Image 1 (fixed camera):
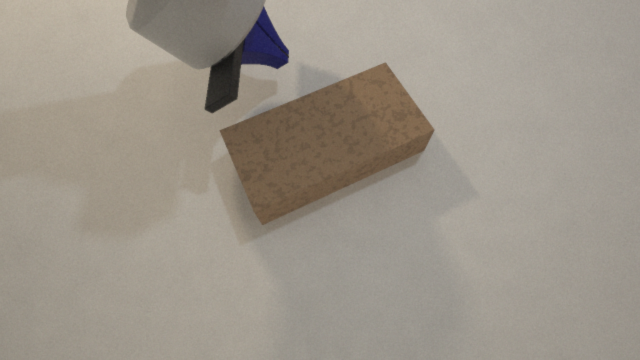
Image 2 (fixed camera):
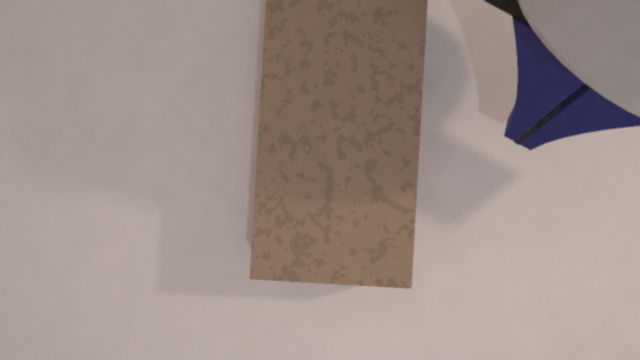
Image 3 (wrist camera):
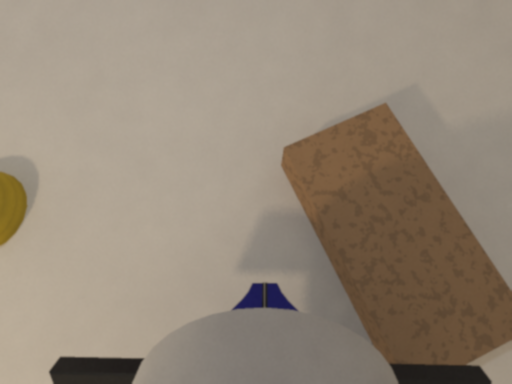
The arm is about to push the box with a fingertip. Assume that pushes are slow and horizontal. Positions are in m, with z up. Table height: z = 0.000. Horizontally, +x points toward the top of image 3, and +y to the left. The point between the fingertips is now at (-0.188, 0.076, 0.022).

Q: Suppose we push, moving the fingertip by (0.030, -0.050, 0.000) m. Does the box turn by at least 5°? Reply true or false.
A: true

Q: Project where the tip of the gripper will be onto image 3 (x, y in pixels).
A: (364, 227)

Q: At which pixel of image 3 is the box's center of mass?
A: (385, 232)

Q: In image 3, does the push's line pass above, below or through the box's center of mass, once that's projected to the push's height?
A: Above it

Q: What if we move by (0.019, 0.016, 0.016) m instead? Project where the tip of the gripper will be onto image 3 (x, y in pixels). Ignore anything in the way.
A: (229, 248)
